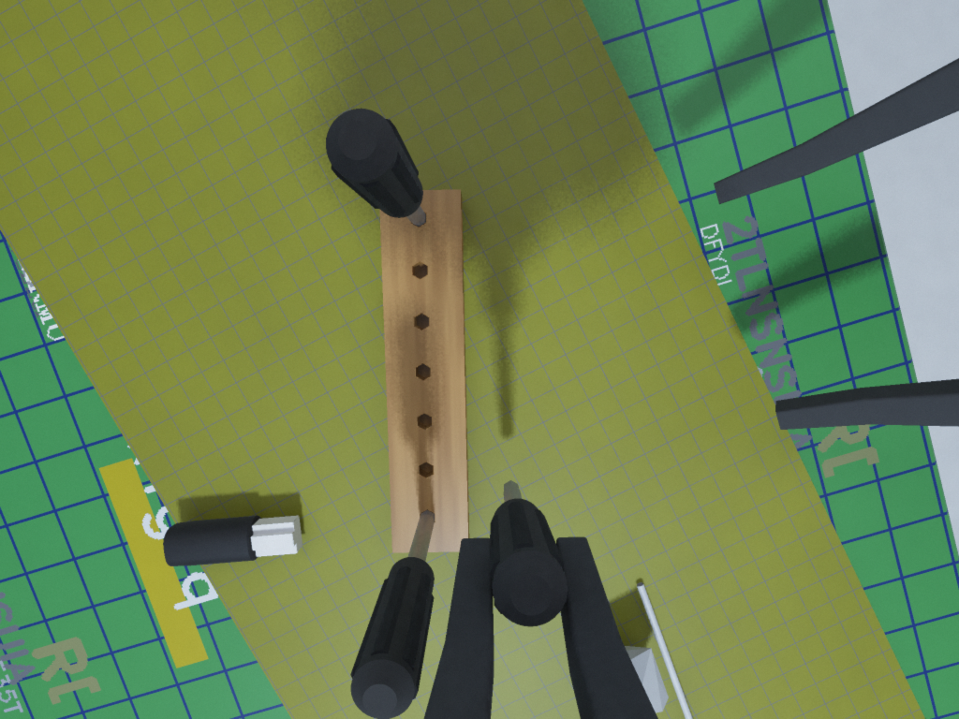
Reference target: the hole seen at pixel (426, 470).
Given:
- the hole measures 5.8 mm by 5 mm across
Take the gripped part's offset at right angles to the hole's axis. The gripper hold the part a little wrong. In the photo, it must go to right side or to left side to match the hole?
Left side
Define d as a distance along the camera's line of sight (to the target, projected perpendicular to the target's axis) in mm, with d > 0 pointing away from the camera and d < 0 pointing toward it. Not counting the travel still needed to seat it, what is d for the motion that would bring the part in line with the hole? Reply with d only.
-0.9
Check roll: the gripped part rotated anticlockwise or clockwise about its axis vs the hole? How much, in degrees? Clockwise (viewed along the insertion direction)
Clockwise, 0.3 deg
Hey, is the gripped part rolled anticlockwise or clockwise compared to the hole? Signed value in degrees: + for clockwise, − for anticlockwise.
+0.3
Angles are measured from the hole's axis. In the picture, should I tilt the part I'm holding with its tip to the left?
Yes
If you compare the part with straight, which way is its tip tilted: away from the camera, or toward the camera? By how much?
Away from the camera, 8.6 degrees
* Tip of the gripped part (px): (510, 488)
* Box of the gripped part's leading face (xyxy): [503, 480, 518, 495]
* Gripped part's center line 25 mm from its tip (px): (513, 503)
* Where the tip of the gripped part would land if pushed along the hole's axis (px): (509, 480)
